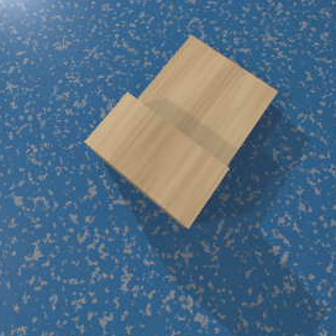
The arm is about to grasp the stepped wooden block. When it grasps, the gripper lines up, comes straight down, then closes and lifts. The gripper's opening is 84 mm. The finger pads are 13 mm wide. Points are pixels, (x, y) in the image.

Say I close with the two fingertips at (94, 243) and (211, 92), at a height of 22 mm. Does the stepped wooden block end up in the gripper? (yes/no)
yes
